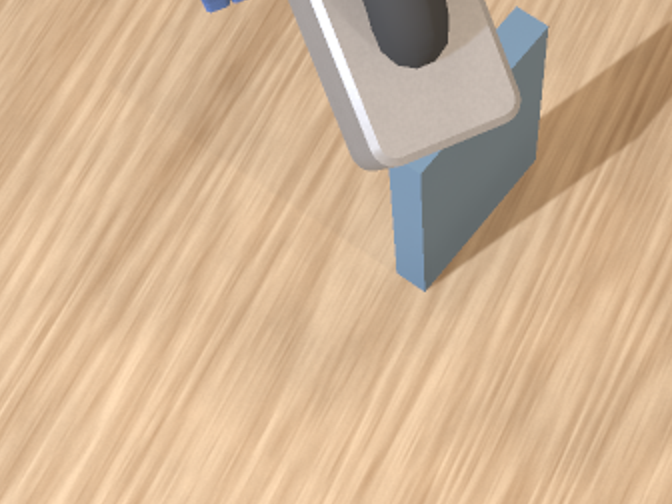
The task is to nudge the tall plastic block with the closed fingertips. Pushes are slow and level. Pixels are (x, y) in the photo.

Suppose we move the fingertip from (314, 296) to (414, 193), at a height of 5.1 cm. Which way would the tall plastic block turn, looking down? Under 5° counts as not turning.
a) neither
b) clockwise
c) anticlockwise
a
